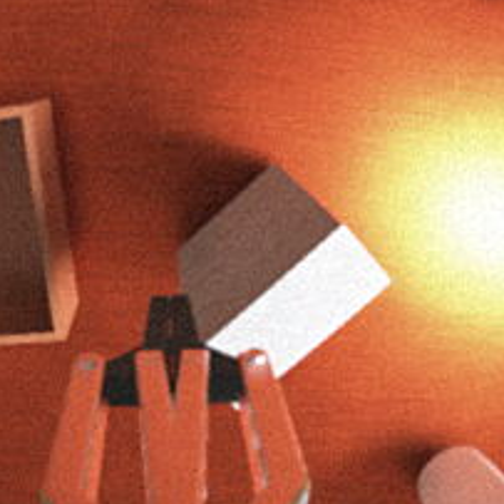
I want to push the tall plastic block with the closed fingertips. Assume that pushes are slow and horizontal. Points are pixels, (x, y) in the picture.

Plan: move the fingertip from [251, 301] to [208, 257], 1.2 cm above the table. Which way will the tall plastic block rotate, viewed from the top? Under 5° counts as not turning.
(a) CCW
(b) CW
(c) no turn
b
